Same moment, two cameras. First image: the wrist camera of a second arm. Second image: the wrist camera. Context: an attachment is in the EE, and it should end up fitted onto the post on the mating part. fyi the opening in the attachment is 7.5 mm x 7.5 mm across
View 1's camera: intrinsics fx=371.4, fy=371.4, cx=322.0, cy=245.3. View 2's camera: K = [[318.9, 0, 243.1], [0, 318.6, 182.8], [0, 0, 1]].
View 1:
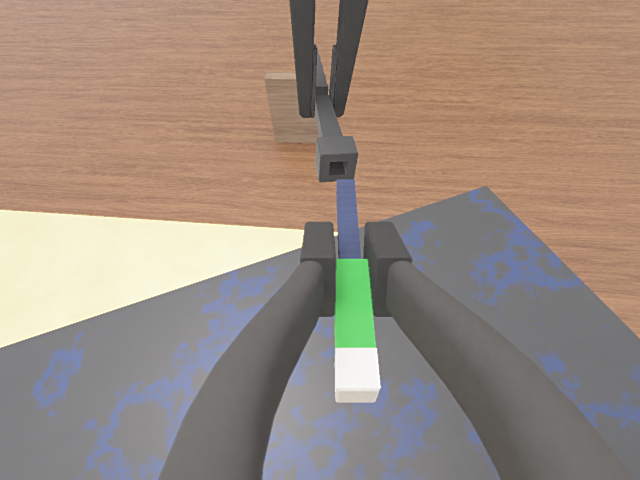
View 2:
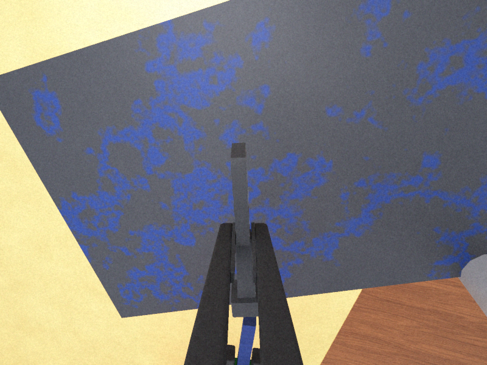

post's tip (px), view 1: [345, 186]
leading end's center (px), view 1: [338, 168]
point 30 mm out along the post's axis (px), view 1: [342, 140]
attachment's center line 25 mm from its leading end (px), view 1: [328, 130]
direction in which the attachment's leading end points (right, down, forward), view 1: [0.15, 0.81, -0.57]
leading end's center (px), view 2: [247, 304]
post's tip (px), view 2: [249, 320]
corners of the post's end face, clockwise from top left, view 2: [243, 314], [256, 315], [256, 326], [243, 325]
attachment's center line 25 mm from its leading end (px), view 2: [245, 270]
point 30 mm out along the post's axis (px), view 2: [256, 279]
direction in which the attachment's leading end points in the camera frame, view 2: [0.05, 0.87, 0.49]
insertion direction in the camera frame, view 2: [-0.11, 0.89, 0.45]
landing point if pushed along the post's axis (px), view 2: [245, 319]
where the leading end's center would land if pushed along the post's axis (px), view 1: [338, 186]
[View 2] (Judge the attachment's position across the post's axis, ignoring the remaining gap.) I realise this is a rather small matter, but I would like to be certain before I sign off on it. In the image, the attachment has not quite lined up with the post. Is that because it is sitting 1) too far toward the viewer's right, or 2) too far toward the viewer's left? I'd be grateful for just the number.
2
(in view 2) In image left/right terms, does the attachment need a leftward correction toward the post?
No
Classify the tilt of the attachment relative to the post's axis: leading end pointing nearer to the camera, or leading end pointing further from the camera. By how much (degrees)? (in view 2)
4 degrees further
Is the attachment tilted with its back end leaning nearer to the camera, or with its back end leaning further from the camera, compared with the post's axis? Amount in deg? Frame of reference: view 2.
4 degrees nearer
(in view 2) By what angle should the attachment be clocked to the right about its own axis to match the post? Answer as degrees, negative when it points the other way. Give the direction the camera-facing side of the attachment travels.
-3
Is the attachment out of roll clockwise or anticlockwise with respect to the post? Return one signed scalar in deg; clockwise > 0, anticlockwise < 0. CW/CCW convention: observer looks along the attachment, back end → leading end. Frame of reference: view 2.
-3
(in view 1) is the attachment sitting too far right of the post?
no
